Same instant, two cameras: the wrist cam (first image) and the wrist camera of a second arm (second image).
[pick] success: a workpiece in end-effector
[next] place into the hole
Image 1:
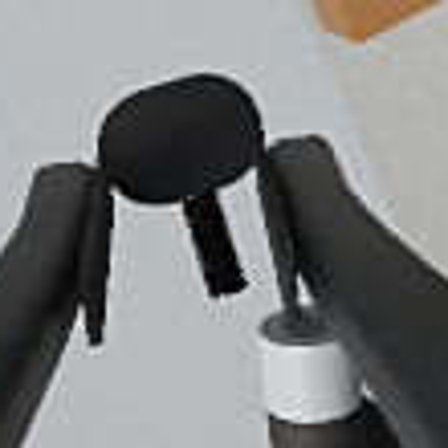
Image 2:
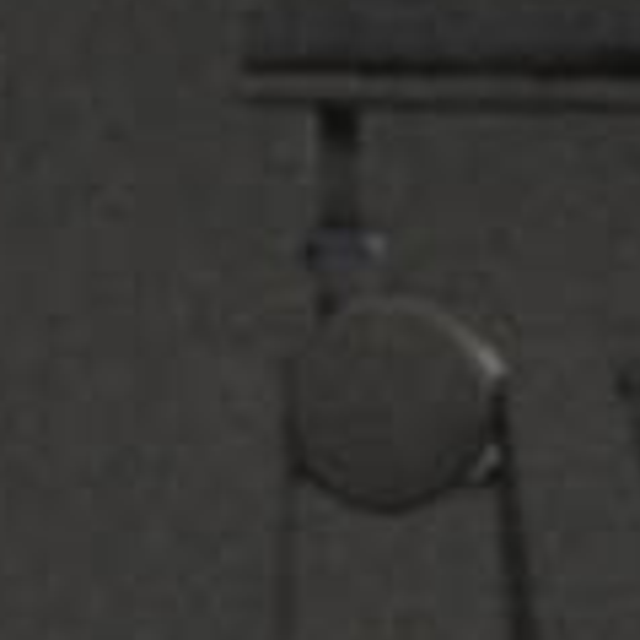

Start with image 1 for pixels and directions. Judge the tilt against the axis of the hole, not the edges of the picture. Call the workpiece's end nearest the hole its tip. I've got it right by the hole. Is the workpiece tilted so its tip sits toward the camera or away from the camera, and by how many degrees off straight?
Tip toward the camera, 10°
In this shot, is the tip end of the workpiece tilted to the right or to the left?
It's tilted to the right.
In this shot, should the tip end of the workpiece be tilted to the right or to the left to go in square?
It should be tilted to the left.
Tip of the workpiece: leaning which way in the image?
Right
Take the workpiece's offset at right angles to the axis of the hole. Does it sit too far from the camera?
Yes.
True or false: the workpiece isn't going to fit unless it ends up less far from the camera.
True
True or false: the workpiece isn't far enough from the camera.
False
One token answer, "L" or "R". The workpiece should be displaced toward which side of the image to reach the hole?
R
